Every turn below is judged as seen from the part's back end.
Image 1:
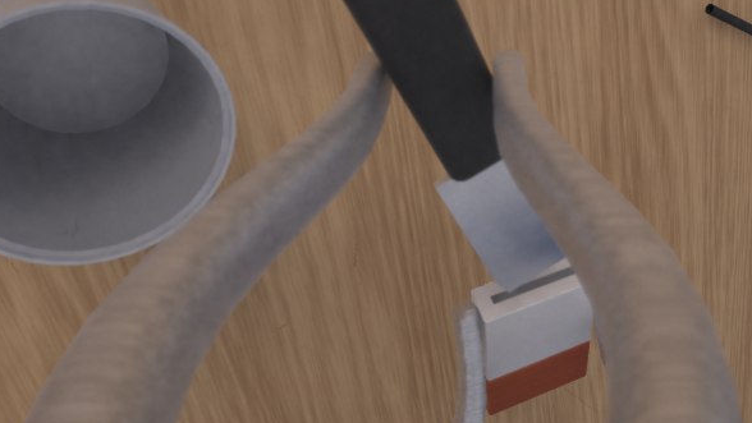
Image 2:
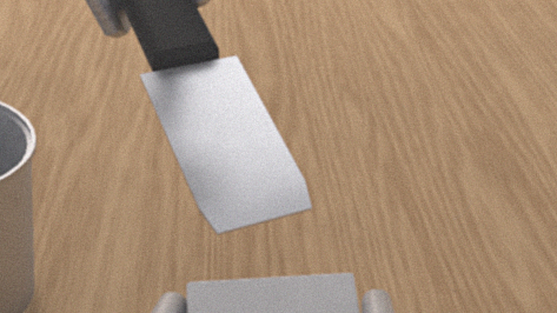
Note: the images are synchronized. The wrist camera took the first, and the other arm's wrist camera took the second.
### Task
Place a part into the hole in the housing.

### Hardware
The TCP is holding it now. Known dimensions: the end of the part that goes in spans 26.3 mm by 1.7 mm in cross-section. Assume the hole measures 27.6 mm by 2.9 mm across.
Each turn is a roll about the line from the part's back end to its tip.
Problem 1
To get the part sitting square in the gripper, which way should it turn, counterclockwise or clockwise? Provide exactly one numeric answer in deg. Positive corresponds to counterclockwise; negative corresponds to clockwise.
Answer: -26
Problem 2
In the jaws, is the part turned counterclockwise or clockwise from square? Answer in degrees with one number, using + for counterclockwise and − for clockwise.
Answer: 26
